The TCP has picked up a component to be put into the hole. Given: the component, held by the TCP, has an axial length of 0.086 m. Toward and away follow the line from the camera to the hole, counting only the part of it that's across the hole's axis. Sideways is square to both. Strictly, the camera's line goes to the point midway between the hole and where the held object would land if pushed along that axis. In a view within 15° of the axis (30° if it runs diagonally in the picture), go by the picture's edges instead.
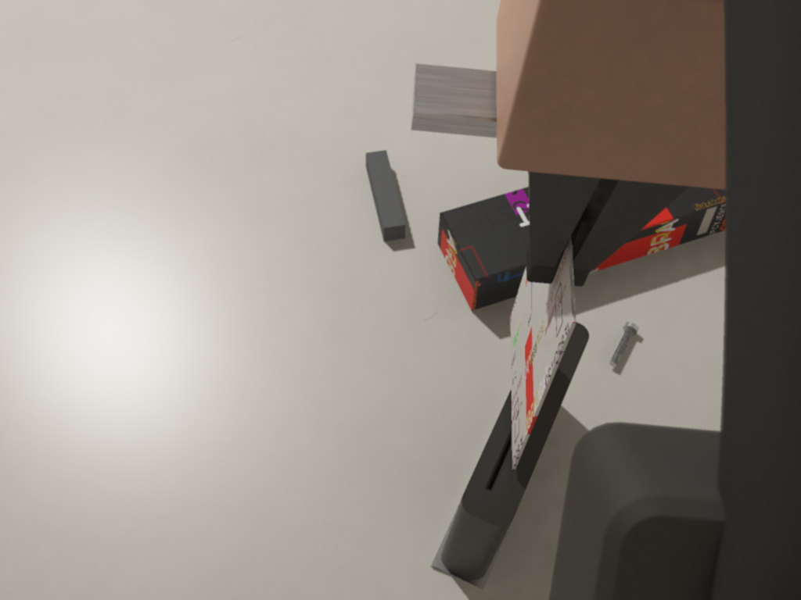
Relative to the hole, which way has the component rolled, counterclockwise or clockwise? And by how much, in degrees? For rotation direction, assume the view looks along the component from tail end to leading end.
counterclockwise, 22°
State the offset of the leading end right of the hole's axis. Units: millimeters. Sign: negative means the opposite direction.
-5.6
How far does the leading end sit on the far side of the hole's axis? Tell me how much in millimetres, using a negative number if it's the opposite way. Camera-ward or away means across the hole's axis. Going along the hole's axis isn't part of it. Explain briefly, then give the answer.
Leading end at (512, 390), hole at (521, 415)
Gap along the axis ≈ 2.2 mm
Pushed straight in, it lands at (511, 393)
Its miss has a component of 16.6 px away from the camera
Scale that way ≈ 2.79 px/mm
Offset = 16.6 / 2.79 = 5.9 mm
=> 5.9
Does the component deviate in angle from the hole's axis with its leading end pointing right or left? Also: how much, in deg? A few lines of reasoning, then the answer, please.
Leading end at (512, 390)
50 mm back along its center line: (542, 306)
If it were straight, that would be at (544, 307)
The difference has a component of 2.8 px left
At about 3.67 px/mm, that's 2.8 / 3.67 = 0.8 mm
Its tail end leans asin(0.8 / 50) = 1° that way, so its leading end points right
=> right, 1°
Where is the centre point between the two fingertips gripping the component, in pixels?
(554, 270)
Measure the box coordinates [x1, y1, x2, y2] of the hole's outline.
[488, 349, 552, 487]
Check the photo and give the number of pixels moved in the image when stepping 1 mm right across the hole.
3.2
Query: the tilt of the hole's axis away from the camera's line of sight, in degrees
28°
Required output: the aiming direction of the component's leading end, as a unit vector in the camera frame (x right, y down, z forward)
[-0.07, 0.53, 0.84]
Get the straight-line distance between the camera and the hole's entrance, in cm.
33.6 cm
